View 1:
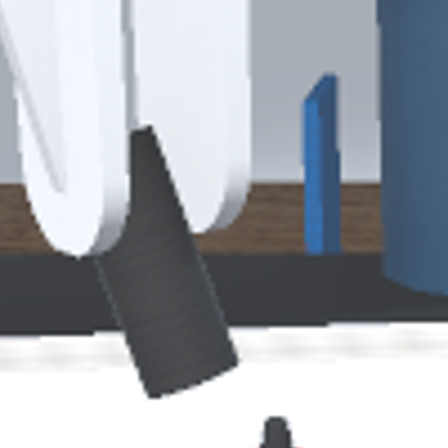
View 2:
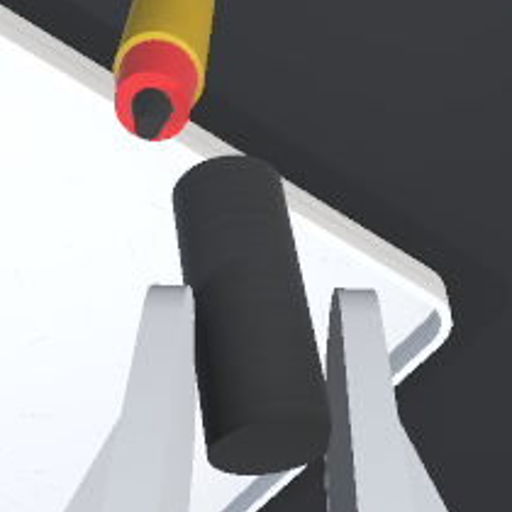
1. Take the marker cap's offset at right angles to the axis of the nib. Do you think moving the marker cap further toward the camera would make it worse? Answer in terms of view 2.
No
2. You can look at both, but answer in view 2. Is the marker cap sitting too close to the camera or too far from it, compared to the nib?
Too far
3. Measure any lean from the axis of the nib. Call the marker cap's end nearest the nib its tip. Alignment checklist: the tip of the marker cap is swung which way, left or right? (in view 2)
left
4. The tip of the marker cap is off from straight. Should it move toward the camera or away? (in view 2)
away
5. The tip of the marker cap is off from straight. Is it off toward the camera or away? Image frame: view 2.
toward
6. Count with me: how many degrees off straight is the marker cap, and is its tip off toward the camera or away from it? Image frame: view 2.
16 degrees, toward the camera.
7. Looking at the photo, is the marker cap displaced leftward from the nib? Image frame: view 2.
No
